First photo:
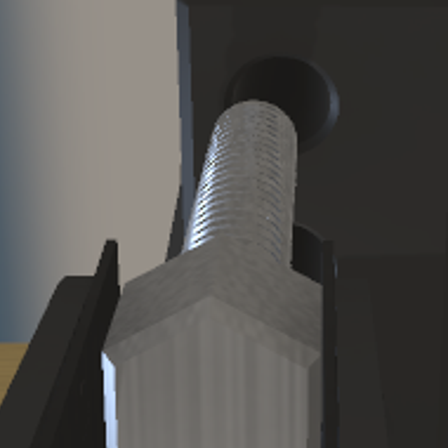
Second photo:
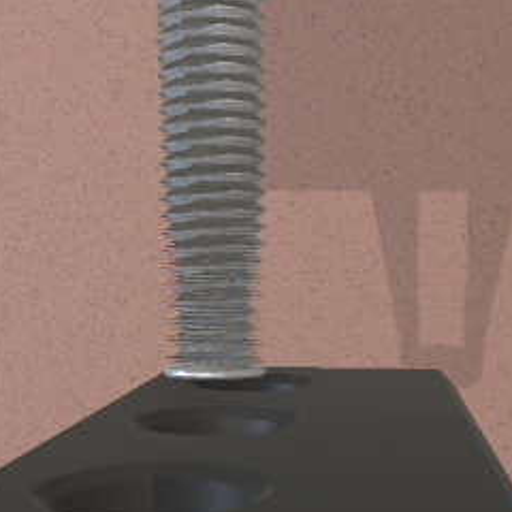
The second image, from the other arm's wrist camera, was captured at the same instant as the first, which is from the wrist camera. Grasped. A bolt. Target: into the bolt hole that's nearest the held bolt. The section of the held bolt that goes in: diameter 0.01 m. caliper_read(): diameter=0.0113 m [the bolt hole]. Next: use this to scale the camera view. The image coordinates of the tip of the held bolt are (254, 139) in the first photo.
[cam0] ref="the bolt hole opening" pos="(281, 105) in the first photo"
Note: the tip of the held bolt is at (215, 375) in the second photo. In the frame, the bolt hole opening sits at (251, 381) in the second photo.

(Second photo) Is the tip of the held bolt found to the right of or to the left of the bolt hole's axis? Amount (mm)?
left, 3.5 mm
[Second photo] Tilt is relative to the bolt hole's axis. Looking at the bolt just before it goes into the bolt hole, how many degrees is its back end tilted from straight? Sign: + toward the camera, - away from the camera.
-3°
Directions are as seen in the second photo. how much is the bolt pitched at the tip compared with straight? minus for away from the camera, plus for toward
+3°
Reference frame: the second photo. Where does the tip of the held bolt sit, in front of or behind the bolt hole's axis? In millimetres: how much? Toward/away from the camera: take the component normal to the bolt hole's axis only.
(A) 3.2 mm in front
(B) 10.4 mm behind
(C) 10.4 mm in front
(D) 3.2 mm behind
A
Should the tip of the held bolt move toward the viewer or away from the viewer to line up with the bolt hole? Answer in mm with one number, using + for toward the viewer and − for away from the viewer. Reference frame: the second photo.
-3.2
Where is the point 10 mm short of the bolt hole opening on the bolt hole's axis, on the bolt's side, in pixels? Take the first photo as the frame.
(278, 148)
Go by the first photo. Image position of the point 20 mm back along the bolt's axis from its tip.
(240, 227)
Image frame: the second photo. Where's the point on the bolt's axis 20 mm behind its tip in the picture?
(213, 161)
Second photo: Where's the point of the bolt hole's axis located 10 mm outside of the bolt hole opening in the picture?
(251, 280)
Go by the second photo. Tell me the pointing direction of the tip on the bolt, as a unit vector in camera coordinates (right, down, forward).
[0.00, 1.00, 0.09]
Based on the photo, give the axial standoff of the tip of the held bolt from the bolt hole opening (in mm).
1.1 mm
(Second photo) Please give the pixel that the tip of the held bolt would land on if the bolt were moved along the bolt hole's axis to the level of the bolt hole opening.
(215, 386)
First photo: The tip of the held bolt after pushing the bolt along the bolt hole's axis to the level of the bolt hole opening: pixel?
(255, 134)
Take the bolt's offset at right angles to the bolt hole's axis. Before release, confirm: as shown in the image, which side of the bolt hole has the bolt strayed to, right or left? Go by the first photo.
Left
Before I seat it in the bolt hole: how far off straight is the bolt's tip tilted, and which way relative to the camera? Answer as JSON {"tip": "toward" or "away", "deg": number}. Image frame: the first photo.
{"tip": "away", "deg": 3}
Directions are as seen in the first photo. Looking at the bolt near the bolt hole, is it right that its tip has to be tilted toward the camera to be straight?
Yes
